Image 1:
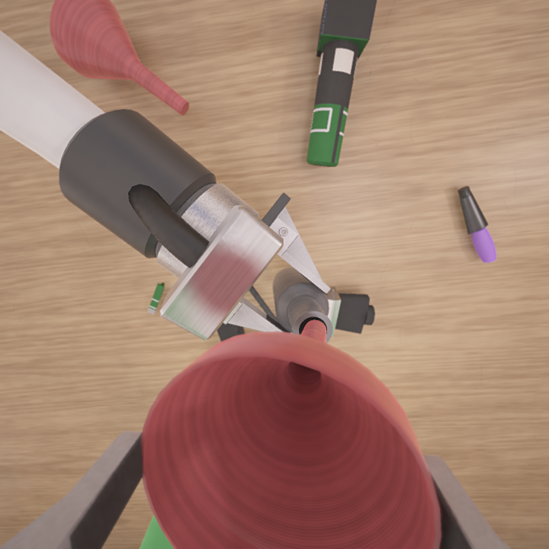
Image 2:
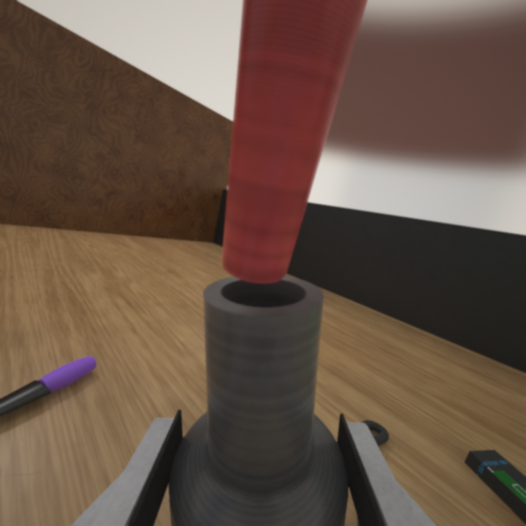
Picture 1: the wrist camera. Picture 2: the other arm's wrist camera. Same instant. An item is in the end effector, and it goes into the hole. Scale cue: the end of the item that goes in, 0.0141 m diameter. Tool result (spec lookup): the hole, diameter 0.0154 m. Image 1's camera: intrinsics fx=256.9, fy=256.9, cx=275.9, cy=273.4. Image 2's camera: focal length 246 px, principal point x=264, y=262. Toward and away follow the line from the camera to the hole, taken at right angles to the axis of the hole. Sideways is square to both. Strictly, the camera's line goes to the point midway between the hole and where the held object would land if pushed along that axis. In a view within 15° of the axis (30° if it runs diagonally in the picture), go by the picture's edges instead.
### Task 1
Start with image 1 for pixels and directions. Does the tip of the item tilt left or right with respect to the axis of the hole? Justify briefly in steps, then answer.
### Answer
Tip at x=315, y=330
50 mm back along its center line: x=300, y=383
If it were straight, that would be at x=345, y=389
The difference has a component of 37.5 px left
At about 3.08 px/mm, that's 37.5 / 3.08 = 12.2 mm
Its tail end leans asin(12.2 / 50) = 14° that way, so its tip points right
Answer: right

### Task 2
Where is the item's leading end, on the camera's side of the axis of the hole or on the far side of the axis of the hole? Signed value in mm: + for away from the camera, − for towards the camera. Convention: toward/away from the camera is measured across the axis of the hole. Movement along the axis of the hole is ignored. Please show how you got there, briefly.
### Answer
Image 1: tip at x=315, y=330, hole at x=313, y=330
Image 2: tip at x=254, y=265, hole at x=263, y=290
Let g be the gap along the axis, d the offset away from image 1's camera, and s the offset to the right in image 1
s ≈ 1.1 mm
In image 1 it looks 0.5 mm out along the axis: 0.41 g + 0.91 d - 0.01 s = 0.5
In image 2 it looks 4.3 mm out along the axis: 0.94 g + 0.31 d + 0.14 s = 4.3
Solving: g = 5.0 mm, d = -1.7 mm
Answer: -1.7

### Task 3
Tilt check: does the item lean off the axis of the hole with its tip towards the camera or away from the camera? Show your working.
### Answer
Tip at x=315, y=330
50 mm back along its center line: x=300, y=383
If it were straight, that would be at x=345, y=389
The difference has a component of 21.2 px towards the camera
At about 2.79 px/mm, that's 21.2 / 2.79 = 7.6 mm
Its tail end leans asin(7.6 / 50) = 9° that way, so its tip points away from the camera
Answer: away

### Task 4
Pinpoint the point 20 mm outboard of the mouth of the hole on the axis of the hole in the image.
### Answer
x=321, y=347

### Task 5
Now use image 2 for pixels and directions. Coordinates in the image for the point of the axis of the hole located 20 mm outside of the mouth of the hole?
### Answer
x=266, y=174

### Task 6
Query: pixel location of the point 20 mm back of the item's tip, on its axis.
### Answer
x=278, y=138

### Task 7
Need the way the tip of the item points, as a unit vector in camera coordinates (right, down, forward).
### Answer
[-0.18, 0.87, 0.45]

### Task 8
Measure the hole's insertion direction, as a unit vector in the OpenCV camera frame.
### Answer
[-0.02, 0.97, 0.23]

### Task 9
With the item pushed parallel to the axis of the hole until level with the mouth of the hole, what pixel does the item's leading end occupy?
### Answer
x=254, y=291

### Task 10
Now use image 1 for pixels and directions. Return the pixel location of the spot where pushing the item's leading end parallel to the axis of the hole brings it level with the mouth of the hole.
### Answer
x=313, y=327
